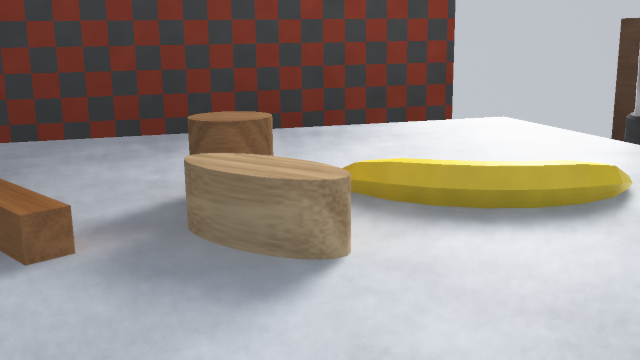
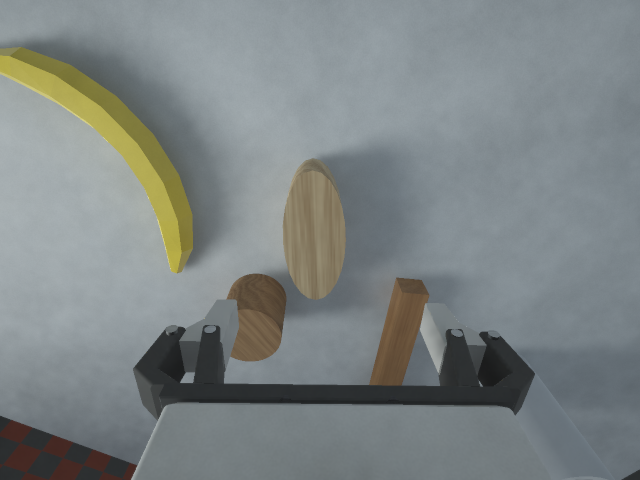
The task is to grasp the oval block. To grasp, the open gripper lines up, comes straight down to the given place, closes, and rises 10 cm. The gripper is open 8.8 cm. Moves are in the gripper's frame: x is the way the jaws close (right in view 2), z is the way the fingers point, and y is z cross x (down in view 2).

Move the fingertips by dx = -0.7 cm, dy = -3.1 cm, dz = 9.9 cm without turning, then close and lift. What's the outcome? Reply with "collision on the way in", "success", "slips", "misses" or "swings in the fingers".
success
